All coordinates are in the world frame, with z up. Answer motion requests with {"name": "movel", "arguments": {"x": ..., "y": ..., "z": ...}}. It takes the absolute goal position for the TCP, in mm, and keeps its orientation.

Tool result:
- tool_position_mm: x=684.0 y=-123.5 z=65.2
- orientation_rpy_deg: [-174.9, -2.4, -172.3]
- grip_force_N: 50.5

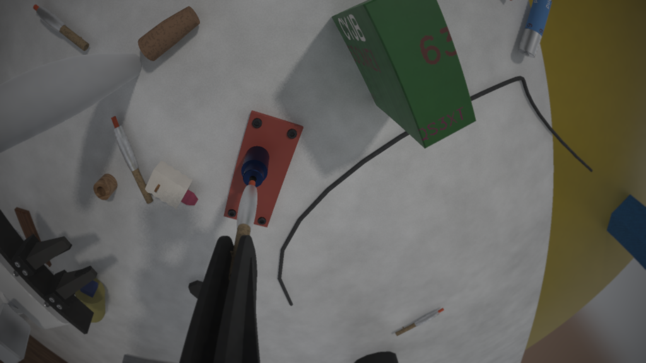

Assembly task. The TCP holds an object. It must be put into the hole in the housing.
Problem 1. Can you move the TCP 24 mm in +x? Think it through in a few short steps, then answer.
Now at x=684.0 y=-123.5 z=65.2
Move by x=24.0 y=0.0 z=0.0
x: 684.0 + 24.0 = 708.0
y: -123.5 + 0.0 = -123.5
z: 65.2 + 0.0 = 65.2
Answer: {"name": "movel", "arguments": {"x": 708.0, "y": -123.5, "z": 65.2}}

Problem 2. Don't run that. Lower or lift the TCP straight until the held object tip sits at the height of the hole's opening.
{"name": "movel", "arguments": {"x": 684.0, "y": -123.5, "z": 62.4}}
